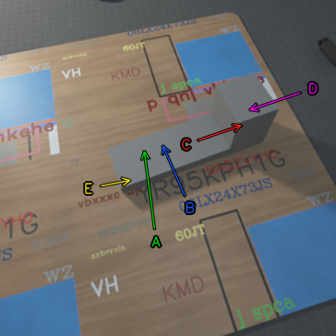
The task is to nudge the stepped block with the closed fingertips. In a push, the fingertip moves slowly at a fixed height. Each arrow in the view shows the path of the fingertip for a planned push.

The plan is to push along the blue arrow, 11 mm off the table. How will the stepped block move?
It slides, and turns clockwise by about 25° (seen from above).
